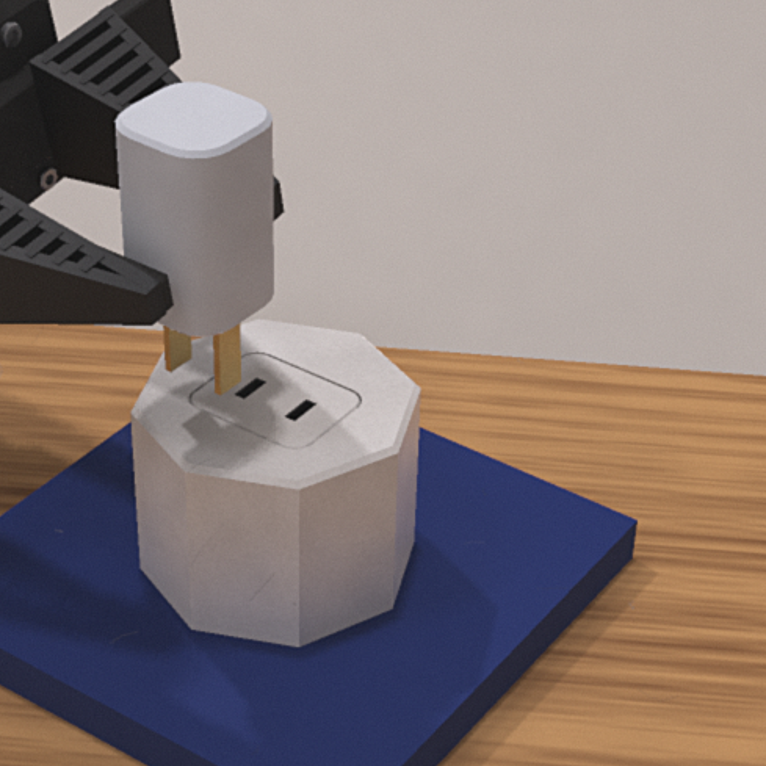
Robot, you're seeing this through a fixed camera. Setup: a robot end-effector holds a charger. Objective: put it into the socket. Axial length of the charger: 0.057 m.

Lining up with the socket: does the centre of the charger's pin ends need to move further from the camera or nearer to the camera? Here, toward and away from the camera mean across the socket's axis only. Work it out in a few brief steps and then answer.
Tip at (203, 377), socket at (275, 399)
Gap along the axis ≈ 9.2 mm
Pushed straight in, it lands at (204, 414)
Its miss has a component of 14.2 px nearer to the camera
Scale that way ≈ 2.91 px/mm
Offset = 14.2 / 2.91 = 4.9 mm
Answer: further

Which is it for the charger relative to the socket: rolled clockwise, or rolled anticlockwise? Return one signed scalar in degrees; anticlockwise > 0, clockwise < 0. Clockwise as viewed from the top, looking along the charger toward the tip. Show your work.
Across its tip, its midline runs from (175, 364) to (231, 390)
Matched to the socket, that would run from (175, 364) to (231, 389)
So it's rolled about 2° clockwise
Answer: -2

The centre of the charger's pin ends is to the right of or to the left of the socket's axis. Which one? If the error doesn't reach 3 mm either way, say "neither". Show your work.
Tip at (203, 377), socket at (275, 399)
Gap along the axis ≈ 9.2 mm
Pushed straight in, it lands at (204, 414)
Its miss has a component of 71.0 px to the left
Scale that way ≈ 5.0 px/mm
Offset = 71.0 / 5.0 = 14.2 mm
Answer: left

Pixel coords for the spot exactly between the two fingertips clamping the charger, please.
(217, 251)

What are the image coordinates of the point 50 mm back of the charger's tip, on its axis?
(195, 151)

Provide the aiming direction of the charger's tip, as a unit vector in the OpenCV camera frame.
[-0.04, 0.79, 0.61]

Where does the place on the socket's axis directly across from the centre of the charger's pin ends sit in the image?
(275, 361)
